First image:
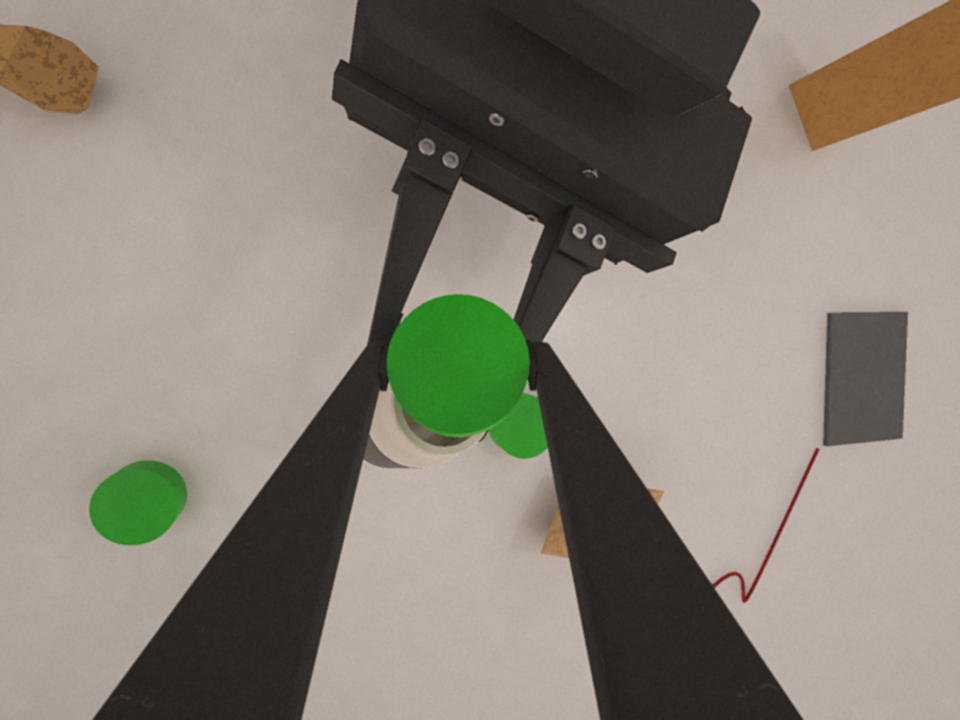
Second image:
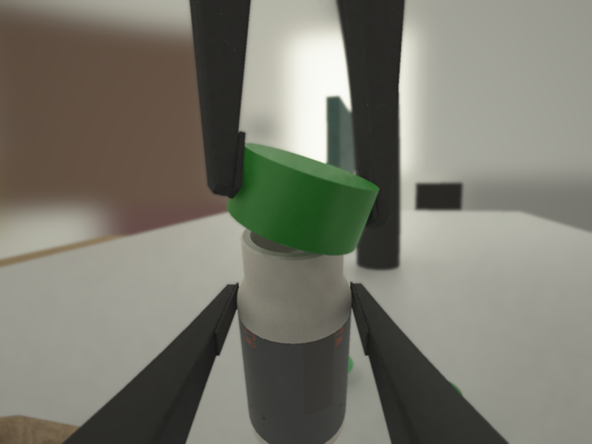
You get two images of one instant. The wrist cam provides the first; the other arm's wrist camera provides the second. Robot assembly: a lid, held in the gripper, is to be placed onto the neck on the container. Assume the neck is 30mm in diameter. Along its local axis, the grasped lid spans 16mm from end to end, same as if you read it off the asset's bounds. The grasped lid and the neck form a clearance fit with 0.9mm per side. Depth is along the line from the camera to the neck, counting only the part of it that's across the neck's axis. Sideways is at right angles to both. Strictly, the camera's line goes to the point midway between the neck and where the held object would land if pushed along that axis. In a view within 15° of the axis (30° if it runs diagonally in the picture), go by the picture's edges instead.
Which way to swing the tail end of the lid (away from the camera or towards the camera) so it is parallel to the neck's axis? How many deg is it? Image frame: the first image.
Away, 18.6°

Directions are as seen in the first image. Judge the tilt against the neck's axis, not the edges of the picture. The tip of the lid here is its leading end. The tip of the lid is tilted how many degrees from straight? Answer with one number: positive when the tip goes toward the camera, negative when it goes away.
-18.6°

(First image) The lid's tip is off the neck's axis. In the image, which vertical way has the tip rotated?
Down

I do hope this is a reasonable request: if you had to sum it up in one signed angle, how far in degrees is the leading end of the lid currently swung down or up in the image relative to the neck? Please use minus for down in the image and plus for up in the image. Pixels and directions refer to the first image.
-8.1°

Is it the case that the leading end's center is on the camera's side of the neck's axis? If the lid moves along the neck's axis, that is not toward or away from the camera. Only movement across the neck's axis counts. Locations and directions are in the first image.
No

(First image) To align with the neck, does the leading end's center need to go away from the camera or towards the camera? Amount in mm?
Towards, 5.3 mm

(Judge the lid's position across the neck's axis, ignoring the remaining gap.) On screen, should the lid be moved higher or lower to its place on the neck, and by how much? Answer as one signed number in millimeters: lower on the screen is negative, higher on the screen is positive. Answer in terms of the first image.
-5.8 mm
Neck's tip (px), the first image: [444, 402]
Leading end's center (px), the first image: [459, 373]
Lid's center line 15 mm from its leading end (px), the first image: [458, 363]
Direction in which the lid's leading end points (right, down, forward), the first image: [-0.02, 0.19, 0.98]
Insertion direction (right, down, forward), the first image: [-0.37, 0.19, 0.91]
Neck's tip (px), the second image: [292, 232]
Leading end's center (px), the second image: [292, 224]
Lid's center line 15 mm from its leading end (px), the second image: [310, 169]
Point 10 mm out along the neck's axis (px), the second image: [291, 200]
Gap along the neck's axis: 6.1 mm
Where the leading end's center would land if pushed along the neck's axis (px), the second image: [292, 245]
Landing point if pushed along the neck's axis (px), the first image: [452, 376]

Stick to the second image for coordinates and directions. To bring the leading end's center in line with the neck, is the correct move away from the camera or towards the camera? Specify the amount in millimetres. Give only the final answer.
Away, 7.9 mm

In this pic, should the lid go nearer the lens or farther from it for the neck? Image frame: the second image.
Farther

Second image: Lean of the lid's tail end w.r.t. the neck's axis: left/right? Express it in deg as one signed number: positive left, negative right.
-19.1

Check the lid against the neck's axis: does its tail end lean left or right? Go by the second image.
Right
